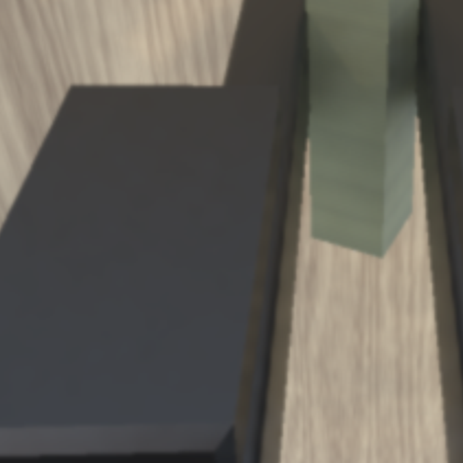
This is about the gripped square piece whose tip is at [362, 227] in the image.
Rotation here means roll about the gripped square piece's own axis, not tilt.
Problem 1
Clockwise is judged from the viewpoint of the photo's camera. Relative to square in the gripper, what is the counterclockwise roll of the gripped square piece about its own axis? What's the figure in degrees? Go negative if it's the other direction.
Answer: -24

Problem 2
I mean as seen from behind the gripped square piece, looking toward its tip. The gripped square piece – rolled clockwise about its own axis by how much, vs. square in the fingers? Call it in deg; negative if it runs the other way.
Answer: +24

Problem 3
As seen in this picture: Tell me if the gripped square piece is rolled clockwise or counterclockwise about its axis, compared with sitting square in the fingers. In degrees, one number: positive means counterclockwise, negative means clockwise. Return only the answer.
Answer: -24

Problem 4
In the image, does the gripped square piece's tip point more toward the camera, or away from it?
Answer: away

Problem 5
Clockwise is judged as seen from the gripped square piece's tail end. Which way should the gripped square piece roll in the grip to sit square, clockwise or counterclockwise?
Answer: counterclockwise
